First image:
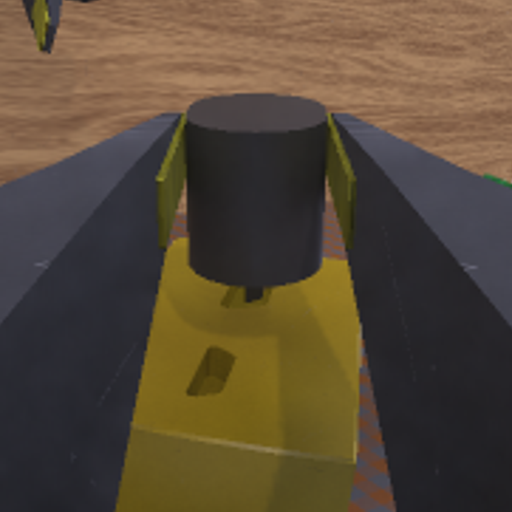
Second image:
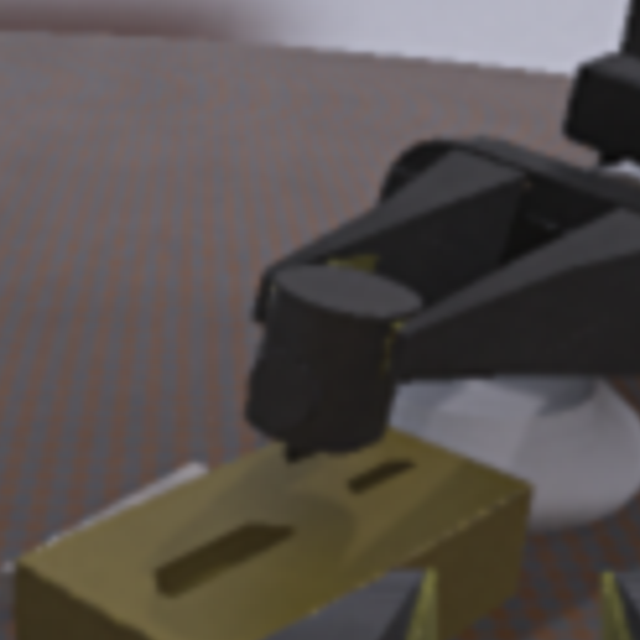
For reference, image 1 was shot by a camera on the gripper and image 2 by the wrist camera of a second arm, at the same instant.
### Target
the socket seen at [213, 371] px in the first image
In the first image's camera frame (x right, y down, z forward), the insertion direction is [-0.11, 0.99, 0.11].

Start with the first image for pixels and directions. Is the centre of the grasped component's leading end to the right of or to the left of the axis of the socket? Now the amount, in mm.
right, 6.2 mm
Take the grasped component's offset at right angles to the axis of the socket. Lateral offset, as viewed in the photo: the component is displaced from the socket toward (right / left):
Right
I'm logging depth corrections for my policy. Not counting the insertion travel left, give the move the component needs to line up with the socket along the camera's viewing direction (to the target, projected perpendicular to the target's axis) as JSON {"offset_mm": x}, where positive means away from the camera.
{"offset_mm": -20.0}
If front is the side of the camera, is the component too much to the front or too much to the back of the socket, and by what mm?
Too much to the back, 20.0 mm.
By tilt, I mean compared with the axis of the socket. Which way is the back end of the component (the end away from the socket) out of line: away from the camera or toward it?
Toward it
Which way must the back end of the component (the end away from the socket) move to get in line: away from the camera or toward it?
Away from the camera
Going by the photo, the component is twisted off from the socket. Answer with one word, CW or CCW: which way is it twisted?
CCW
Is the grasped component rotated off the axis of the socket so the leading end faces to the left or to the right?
right
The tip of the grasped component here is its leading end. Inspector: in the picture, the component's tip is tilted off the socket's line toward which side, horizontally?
Right
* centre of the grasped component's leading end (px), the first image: (255, 282)
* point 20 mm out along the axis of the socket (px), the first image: (223, 266)
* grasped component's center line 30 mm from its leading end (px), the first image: (256, 136)
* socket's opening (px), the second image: (378, 474)
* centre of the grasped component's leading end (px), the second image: (308, 451)
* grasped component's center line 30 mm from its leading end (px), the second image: (343, 313)
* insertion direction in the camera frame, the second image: [-0.16, 0.86, 0.48]
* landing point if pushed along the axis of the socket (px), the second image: (304, 499)
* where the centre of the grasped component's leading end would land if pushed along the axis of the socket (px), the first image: (250, 331)
